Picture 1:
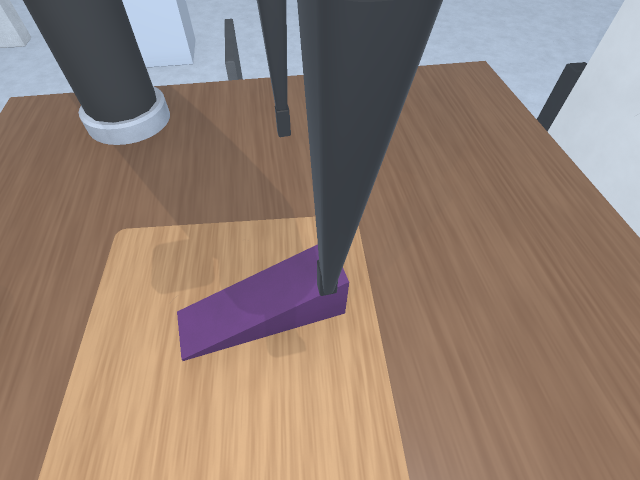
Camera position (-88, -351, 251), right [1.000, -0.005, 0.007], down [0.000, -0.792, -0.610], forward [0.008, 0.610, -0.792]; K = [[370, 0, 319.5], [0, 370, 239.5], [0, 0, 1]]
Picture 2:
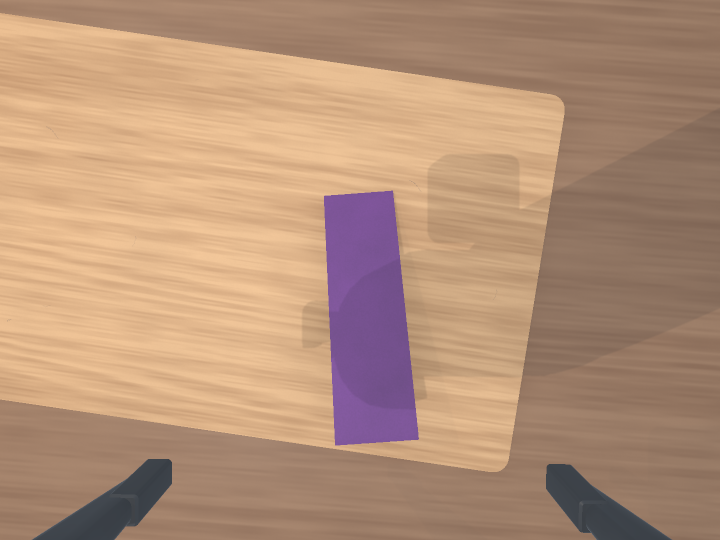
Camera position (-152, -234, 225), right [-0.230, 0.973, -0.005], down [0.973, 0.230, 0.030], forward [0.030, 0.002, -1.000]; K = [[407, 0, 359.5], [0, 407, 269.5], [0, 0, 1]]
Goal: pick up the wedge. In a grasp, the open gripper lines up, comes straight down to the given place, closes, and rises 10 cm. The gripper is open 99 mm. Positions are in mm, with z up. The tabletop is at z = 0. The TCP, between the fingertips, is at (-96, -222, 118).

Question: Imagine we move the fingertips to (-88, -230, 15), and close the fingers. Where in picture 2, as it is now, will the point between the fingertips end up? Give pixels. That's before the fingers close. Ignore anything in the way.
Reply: (342, 379)

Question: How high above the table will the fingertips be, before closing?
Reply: 15 mm

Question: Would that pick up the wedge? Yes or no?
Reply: Yes
